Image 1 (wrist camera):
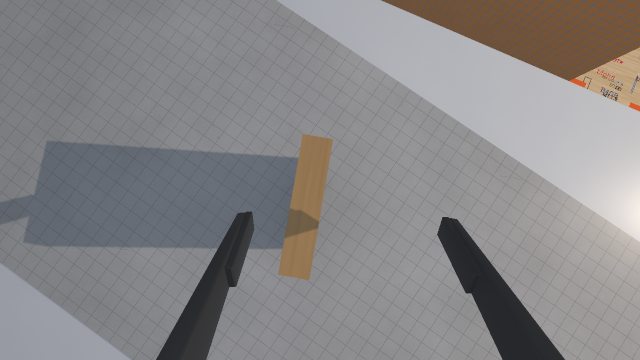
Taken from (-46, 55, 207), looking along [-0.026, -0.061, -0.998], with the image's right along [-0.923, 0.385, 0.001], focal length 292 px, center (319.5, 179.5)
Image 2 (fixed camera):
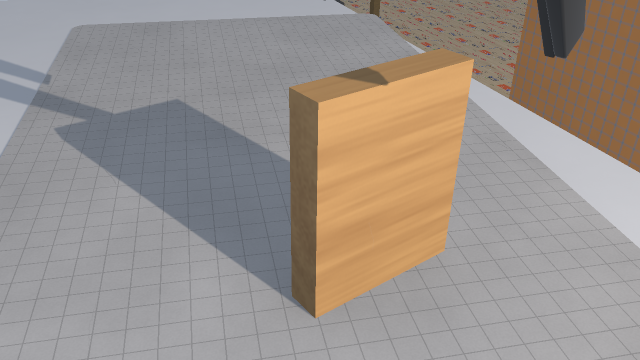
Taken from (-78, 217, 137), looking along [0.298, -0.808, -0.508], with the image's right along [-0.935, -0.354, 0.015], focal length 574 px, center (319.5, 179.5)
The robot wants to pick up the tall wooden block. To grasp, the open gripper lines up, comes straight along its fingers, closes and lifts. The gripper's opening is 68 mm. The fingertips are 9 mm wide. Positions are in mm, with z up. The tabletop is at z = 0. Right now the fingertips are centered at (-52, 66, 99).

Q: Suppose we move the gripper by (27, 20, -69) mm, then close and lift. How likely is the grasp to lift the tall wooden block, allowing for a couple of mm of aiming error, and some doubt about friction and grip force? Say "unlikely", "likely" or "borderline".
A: borderline

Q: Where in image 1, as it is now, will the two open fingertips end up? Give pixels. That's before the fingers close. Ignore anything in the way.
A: (249, 261) and (364, 264)

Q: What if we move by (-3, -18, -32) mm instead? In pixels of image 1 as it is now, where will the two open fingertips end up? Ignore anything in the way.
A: (261, 177) and (402, 181)

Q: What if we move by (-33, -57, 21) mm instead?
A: (267, 11) and (486, 17)

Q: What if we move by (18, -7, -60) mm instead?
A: (243, 212) and (362, 215)

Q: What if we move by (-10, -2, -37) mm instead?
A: (287, 202) and (425, 206)

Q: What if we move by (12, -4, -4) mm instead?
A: (223, 221) and (402, 226)

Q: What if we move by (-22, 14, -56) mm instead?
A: (322, 220) and (444, 224)

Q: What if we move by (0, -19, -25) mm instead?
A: (250, 176) and (399, 180)
